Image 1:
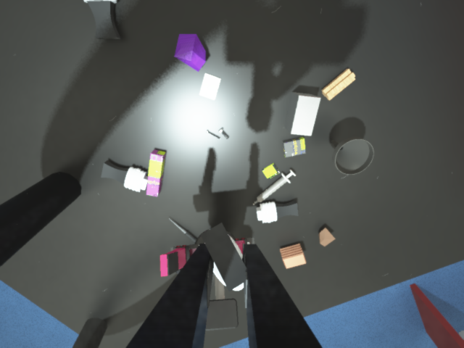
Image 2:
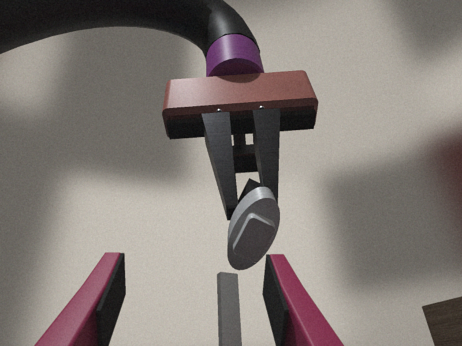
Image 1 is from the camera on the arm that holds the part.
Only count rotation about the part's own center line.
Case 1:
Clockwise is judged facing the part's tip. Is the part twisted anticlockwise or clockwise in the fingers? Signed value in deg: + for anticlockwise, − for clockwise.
-30
